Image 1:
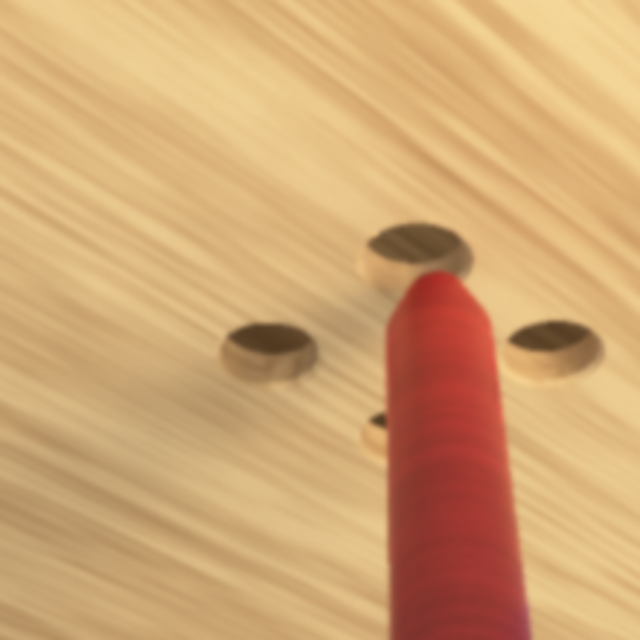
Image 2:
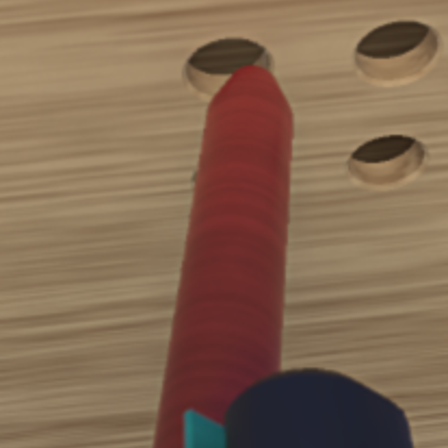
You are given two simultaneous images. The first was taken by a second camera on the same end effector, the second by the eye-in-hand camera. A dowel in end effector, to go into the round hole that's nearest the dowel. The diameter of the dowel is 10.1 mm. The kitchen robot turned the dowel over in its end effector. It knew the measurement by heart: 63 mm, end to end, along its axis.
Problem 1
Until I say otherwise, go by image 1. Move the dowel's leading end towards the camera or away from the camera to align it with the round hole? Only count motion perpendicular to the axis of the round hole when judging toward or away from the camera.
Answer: towards
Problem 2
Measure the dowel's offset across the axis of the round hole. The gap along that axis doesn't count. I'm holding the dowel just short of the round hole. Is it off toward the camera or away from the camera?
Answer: It's off away from the camera.
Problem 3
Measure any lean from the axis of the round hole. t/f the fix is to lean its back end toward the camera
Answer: false
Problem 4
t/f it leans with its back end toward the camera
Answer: true
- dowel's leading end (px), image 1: (436, 296)
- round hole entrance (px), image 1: (415, 262)
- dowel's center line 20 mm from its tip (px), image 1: (446, 436)
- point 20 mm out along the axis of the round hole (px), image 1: (421, 441)
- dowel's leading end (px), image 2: (253, 85)
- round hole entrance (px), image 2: (228, 71)
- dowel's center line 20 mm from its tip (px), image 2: (240, 204)
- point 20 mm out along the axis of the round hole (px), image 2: (251, 209)
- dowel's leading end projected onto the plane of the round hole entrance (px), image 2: (250, 67)
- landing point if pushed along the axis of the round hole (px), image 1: (435, 273)
